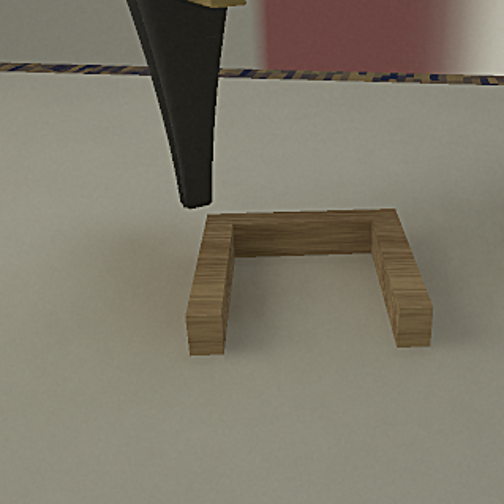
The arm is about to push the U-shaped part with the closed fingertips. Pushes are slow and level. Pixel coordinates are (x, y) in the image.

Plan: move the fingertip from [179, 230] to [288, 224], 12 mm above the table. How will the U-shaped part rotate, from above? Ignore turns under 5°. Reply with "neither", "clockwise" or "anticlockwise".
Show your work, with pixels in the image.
In the image, it goes mostly right.
The center of mass is at [304, 261].
The push's line passes above the center of mass.
Pushing right, above the center of mass, turns it clockwise.
Answer: clockwise
